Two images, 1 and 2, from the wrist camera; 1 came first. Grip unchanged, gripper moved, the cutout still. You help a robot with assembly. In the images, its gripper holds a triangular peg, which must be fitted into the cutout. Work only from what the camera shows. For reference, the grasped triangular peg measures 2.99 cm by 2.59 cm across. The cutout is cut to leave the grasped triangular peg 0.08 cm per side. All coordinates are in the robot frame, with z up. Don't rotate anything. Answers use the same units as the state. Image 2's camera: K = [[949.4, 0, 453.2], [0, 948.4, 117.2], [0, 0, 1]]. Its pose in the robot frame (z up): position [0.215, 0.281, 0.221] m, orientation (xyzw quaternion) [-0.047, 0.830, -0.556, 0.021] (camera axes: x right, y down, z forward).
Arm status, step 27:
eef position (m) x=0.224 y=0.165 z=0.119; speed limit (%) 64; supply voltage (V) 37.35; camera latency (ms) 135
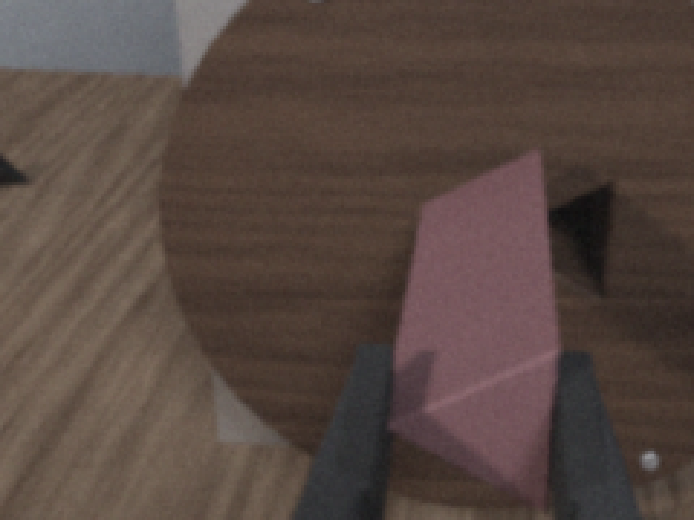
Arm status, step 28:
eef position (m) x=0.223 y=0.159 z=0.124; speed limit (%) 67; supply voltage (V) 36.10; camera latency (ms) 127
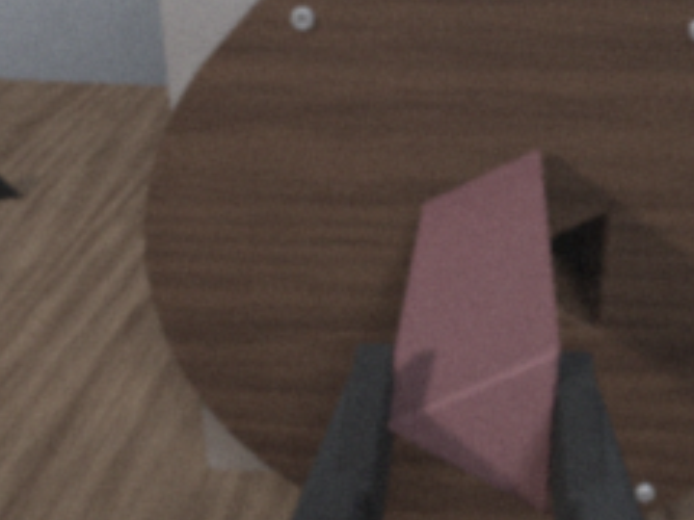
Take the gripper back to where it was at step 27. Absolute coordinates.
x=0.224 y=0.165 z=0.119
